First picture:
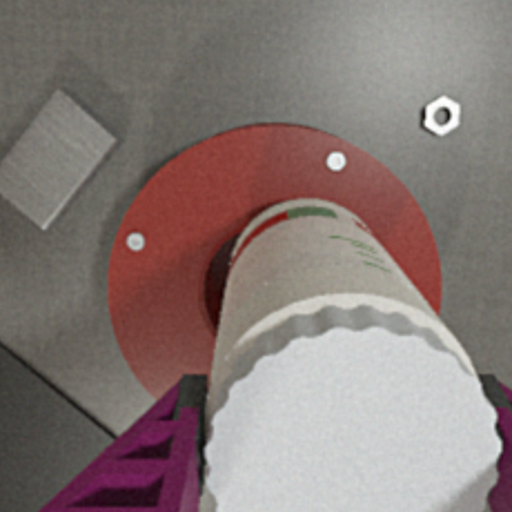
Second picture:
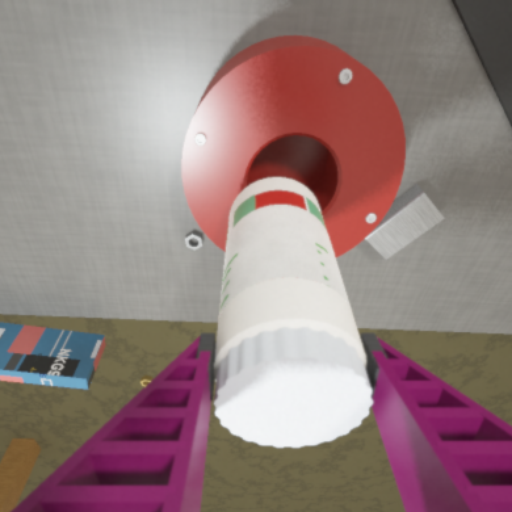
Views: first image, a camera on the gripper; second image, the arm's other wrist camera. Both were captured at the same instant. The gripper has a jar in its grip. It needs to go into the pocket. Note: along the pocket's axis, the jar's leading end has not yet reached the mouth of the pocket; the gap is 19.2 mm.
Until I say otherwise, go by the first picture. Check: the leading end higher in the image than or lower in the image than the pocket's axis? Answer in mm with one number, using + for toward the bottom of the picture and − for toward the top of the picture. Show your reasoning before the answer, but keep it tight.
Leading end at (305, 273), pocket at (273, 294)
Gap along the axis ≈ 19.2 mm
Pushed straight in, it lands at (302, 261)
Its miss has a component of 33.6 px toward the top of the picture
Scale that way ≈ 2.52 px/mm
Offset = 33.6 / 2.52 = 13.3 mm
Answer: -13.3

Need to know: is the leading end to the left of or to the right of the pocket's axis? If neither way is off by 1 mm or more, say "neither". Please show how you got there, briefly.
Leading end at (305, 273), pocket at (273, 294)
Gap along the axis ≈ 19.2 mm
Pushed straight in, it lands at (302, 261)
Its miss has a component of 28.9 px right
Scale that way ≈ 2.59 px/mm
Offset = 28.9 / 2.59 = 11.2 mm
Answer: Right

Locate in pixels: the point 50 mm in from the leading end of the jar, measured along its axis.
(316, 319)

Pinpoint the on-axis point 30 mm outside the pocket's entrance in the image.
(273, 319)

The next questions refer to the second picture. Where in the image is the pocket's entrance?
(292, 185)

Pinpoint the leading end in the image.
(274, 220)

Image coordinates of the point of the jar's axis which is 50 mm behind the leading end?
(279, 270)

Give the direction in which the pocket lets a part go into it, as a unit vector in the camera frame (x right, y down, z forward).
[0.00, -0.67, 0.74]

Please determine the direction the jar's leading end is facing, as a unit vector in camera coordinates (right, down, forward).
[0.01, -0.66, 0.75]

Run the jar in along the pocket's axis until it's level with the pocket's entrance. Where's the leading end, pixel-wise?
(272, 205)
